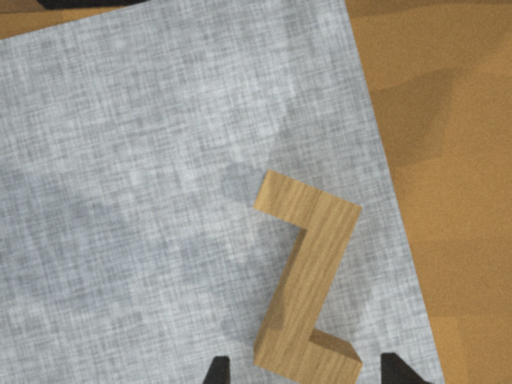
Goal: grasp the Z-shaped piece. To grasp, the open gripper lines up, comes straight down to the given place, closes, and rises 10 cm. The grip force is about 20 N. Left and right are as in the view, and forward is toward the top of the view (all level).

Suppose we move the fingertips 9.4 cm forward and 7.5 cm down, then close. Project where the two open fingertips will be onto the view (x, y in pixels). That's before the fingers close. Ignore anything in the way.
[239, 169] and [341, 166]

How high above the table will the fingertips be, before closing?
1.0 cm

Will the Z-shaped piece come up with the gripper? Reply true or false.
false
